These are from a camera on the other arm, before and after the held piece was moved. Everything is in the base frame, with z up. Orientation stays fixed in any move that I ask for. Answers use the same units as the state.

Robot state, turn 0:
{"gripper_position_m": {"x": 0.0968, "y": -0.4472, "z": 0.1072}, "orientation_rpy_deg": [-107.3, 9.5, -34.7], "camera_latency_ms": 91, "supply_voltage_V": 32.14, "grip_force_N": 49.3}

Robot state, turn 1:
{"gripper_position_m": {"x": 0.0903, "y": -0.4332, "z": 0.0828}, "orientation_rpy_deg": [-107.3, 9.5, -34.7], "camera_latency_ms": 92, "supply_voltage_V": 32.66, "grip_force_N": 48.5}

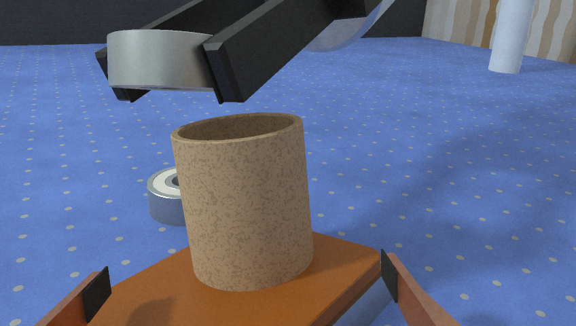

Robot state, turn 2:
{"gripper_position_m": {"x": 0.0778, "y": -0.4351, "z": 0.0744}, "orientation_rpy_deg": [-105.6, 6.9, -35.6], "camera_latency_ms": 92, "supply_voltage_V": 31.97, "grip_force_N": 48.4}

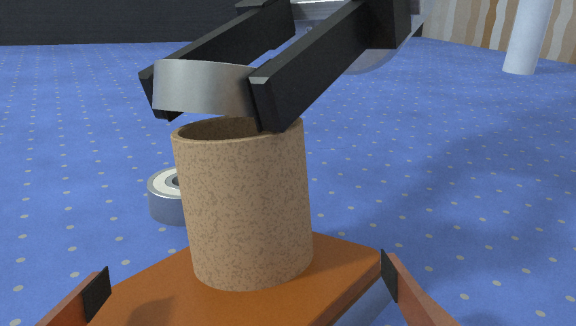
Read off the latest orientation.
[-105.6, 6.9, -35.6]

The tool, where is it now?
{"x": 0.0778, "y": -0.4351, "z": 0.0744}
